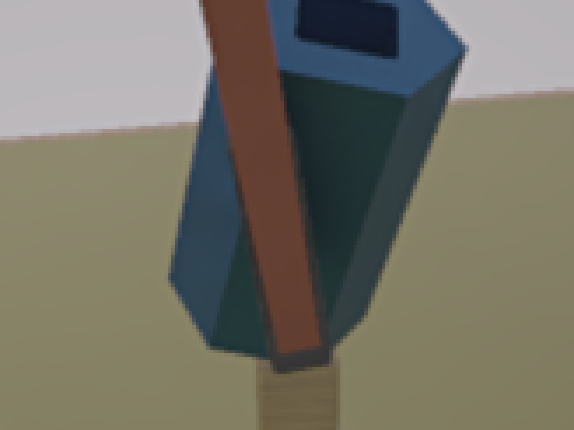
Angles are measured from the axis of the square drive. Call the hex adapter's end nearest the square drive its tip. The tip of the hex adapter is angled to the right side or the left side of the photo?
It is angled to the left side.
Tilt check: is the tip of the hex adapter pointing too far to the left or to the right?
left
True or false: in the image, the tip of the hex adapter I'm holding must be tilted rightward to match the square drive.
True
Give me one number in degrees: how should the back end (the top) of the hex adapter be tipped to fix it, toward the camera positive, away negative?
-21°
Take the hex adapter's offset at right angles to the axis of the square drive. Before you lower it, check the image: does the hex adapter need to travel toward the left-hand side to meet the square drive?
No
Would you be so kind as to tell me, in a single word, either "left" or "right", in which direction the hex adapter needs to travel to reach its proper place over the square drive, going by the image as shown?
right
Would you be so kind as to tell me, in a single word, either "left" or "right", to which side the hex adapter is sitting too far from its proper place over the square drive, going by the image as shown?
left
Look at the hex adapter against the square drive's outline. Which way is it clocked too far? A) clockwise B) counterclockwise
A
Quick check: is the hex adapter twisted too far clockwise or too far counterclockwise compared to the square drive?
clockwise
